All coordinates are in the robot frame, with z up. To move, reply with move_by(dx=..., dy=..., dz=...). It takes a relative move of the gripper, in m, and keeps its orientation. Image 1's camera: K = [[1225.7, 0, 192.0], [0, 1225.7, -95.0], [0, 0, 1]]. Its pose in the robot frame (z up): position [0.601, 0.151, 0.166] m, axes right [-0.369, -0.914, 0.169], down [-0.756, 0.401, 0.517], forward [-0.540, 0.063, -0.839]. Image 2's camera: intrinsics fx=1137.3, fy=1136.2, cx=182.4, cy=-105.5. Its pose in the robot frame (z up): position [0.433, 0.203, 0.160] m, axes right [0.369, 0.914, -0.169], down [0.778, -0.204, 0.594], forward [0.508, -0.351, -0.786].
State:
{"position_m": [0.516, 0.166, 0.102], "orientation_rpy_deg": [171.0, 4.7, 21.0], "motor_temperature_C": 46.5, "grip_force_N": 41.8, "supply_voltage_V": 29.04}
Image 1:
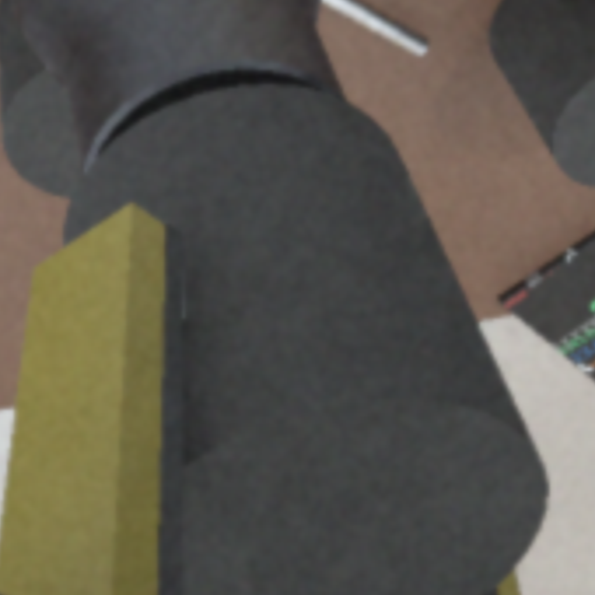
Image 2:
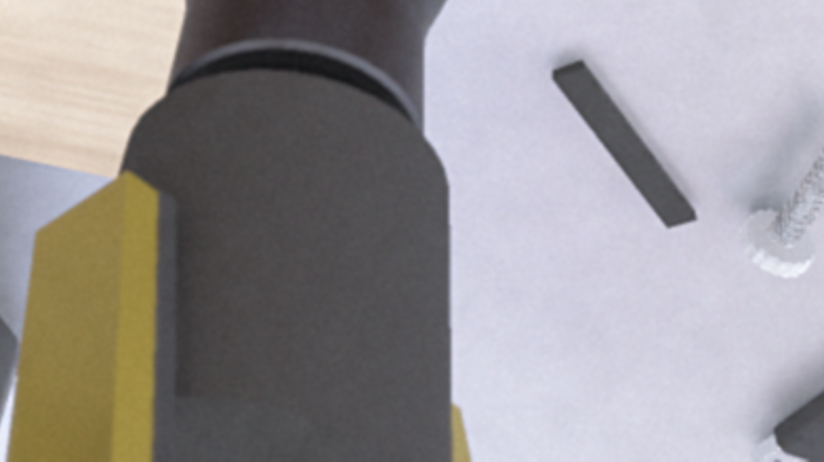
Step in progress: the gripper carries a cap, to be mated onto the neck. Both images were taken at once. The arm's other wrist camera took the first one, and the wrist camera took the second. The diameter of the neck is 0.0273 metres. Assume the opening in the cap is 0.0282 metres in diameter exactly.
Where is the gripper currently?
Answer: [0.516, 0.166, 0.102]

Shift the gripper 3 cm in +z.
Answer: move_by(dx=0.000, dy=0.000, dz=0.030)

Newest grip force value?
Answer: 41.8 N

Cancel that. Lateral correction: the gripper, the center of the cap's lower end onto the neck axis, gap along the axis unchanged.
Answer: move_by(dx=0.000, dy=0.000, dz=0.000)
